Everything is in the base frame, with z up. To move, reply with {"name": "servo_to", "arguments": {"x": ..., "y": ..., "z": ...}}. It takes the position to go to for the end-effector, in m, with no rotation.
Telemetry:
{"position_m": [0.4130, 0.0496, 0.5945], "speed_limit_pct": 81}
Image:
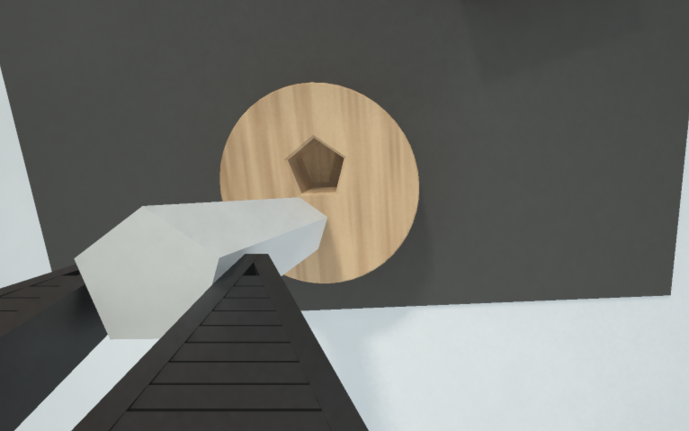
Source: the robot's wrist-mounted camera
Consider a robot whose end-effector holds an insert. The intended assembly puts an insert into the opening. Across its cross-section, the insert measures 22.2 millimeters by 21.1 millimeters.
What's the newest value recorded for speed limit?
81%
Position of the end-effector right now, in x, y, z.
[0.4130, 0.0496, 0.5945]
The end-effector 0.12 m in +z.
{"name": "servo_to", "arguments": {"x": 0.4130, "y": 0.0496, "z": 0.7145}}
